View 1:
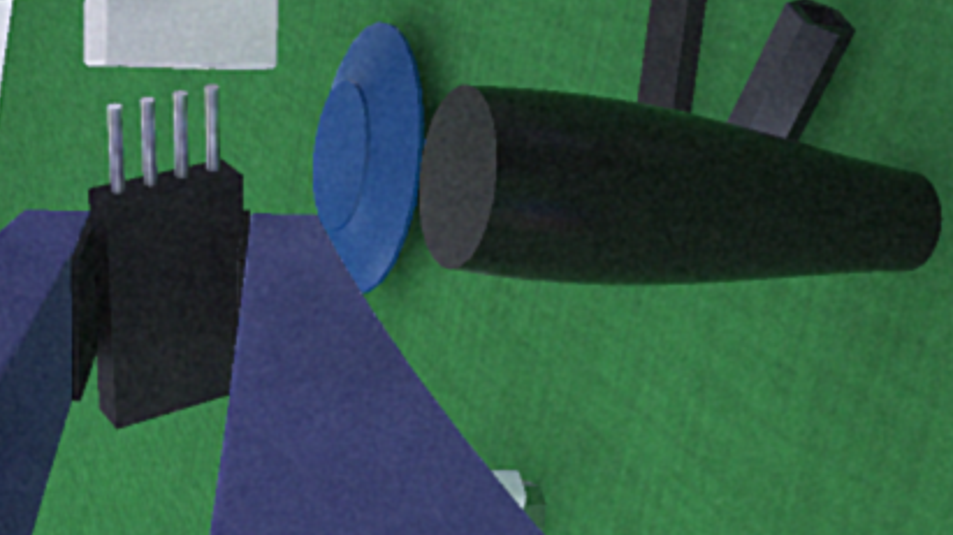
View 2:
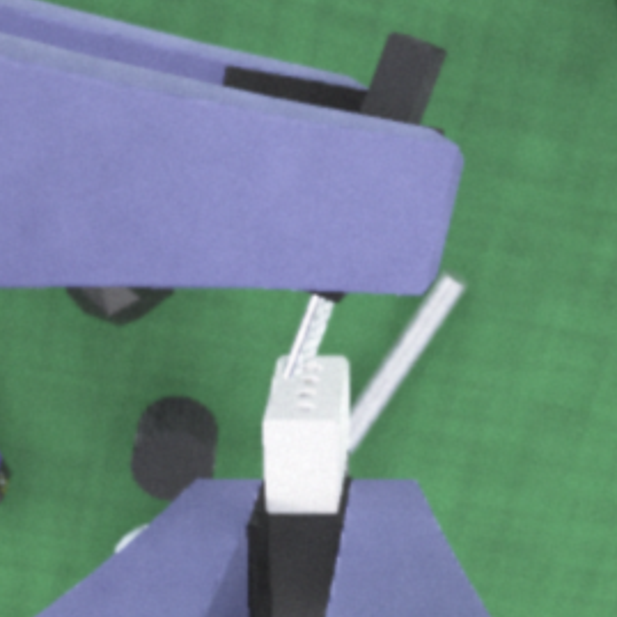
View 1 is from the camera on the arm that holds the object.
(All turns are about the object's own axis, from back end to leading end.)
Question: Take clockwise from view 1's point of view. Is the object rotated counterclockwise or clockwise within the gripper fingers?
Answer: counterclockwise
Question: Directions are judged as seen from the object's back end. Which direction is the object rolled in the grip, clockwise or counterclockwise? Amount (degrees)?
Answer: clockwise, 30°
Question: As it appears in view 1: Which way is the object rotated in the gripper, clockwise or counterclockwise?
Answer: counterclockwise
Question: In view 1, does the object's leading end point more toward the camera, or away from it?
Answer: toward
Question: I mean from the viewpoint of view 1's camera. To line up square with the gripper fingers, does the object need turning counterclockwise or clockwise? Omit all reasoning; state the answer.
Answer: clockwise
